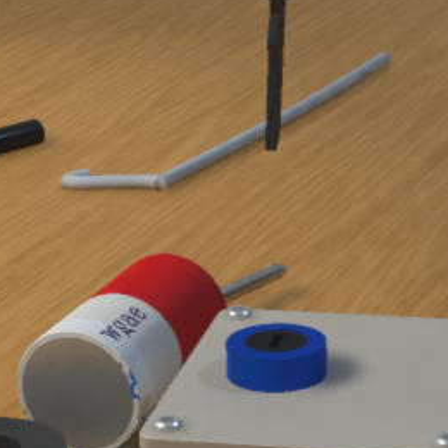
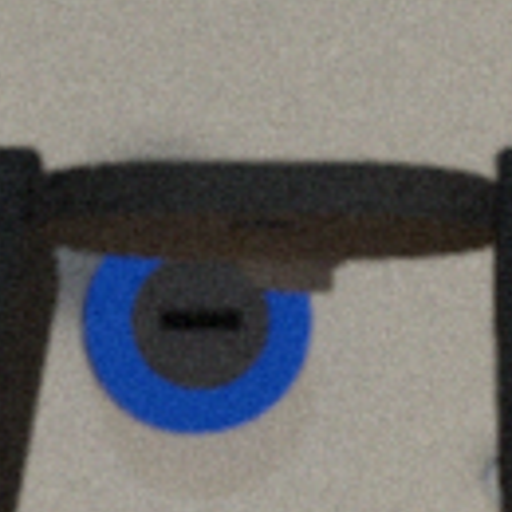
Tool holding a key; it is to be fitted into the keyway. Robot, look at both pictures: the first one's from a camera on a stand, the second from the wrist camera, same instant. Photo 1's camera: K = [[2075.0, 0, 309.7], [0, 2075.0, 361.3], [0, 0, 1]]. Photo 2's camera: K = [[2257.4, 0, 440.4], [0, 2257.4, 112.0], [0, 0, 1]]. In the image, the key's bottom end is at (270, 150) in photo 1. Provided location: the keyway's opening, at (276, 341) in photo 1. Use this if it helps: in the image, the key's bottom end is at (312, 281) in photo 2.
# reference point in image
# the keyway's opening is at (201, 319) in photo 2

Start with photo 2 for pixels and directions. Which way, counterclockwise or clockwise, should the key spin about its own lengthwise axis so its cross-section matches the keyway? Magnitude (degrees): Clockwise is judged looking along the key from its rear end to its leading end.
1° counterclockwise
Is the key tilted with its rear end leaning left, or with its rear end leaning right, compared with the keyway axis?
Left
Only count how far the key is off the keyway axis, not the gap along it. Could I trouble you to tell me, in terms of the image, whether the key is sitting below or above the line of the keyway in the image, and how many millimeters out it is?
Above, 0.6 mm
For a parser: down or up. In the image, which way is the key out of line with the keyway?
up
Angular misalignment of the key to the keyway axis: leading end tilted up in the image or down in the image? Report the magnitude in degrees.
1° down
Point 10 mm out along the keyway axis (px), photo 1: (275, 298)
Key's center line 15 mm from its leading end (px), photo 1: (273, 79)
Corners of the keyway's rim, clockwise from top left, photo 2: (160, 308), (241, 308), (241, 330), (160, 331)
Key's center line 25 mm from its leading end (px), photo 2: (291, 249)
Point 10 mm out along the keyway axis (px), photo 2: (214, 314)
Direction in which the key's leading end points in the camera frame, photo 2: [0.00, 0.16, 0.99]
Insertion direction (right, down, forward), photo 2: [-0.23, 0.14, 0.96]
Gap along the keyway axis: 44.4 mm
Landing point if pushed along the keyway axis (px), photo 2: (235, 313)
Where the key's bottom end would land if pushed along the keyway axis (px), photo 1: (275, 346)
